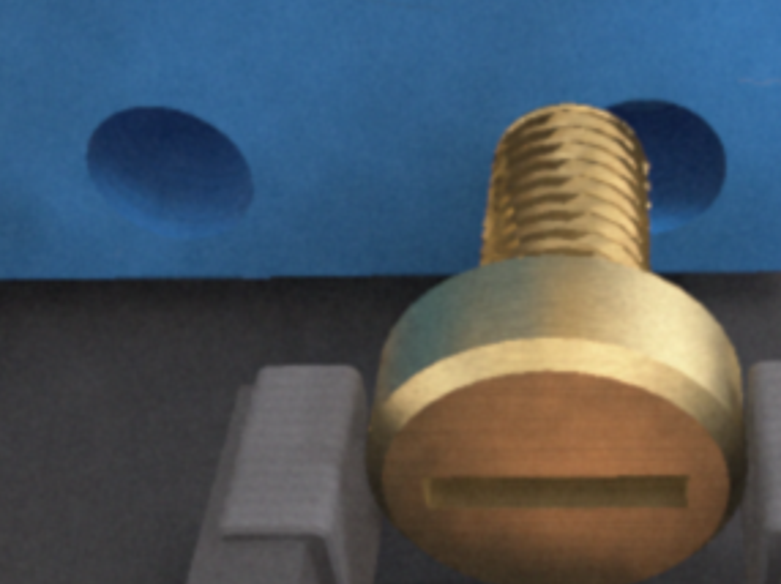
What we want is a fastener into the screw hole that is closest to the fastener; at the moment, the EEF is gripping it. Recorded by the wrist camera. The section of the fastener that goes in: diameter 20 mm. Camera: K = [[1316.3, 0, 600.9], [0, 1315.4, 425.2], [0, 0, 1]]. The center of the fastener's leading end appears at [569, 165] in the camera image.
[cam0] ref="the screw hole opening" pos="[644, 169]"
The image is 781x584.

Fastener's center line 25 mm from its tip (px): [564, 298]
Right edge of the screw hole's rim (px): [726, 170]
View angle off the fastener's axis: 36.2°
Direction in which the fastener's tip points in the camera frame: [0.01, -0.74, 0.68]
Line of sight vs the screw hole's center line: 36.6°

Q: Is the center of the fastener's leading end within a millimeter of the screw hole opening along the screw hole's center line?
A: Yes
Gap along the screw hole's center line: 0.2 mm
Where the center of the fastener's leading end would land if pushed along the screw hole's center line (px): [569, 164]

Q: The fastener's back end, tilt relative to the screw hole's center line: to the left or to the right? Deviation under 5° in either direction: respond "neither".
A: neither

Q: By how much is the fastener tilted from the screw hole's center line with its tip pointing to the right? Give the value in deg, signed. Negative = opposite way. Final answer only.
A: -0.1

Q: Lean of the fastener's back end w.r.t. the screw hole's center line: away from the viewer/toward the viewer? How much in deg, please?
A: 0.3° toward

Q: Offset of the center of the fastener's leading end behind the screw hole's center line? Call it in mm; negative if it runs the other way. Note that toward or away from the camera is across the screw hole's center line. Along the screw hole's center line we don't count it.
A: -0.6
